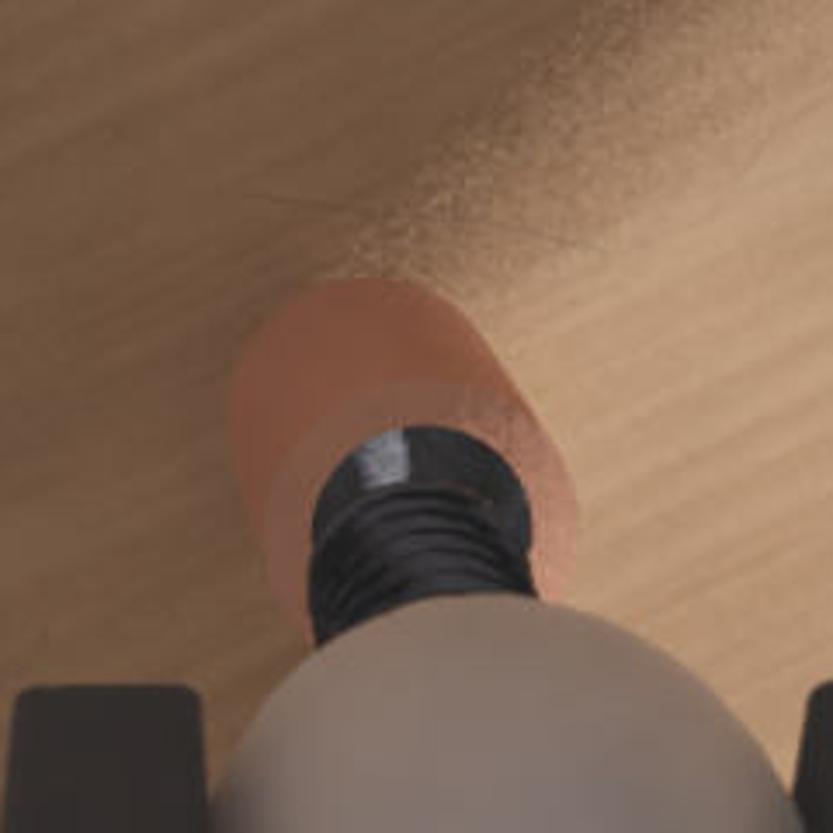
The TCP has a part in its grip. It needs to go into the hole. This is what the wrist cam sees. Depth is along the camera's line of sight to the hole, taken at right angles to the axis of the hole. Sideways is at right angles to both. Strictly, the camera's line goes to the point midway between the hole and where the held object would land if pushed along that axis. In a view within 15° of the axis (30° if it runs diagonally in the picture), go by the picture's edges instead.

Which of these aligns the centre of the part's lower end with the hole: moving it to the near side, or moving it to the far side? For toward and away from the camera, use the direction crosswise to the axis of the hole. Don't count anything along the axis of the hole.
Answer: Far side
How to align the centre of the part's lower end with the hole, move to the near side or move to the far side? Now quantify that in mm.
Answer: Far side, 2 mm
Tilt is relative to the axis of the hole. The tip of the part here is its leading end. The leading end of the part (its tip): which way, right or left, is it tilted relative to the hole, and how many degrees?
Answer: Right, 5.4°
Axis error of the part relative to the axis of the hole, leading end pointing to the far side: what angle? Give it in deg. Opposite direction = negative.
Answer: -6.0
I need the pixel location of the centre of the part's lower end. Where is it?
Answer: [415, 574]
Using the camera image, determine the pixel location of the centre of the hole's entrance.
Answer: [422, 533]
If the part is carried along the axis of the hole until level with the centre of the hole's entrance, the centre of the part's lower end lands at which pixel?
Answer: [388, 515]
